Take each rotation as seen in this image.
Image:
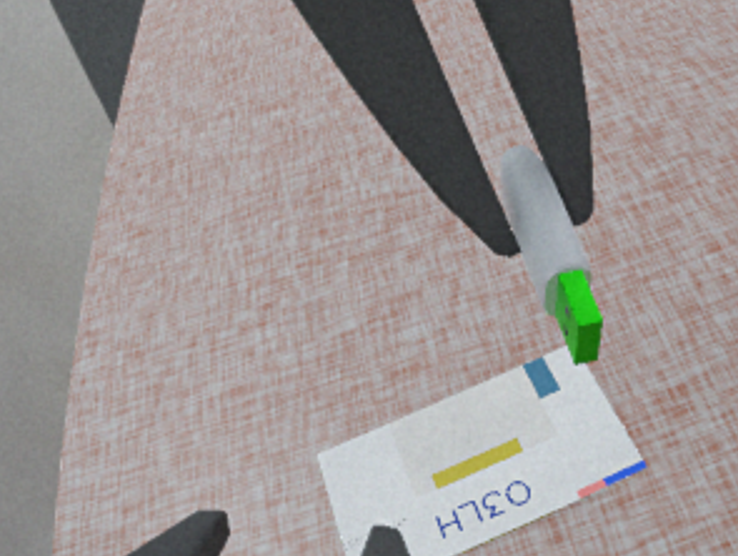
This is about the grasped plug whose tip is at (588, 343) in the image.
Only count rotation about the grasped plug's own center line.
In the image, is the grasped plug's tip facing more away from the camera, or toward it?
Toward

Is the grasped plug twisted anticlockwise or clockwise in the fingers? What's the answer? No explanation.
Clockwise

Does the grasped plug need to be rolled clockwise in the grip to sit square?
No
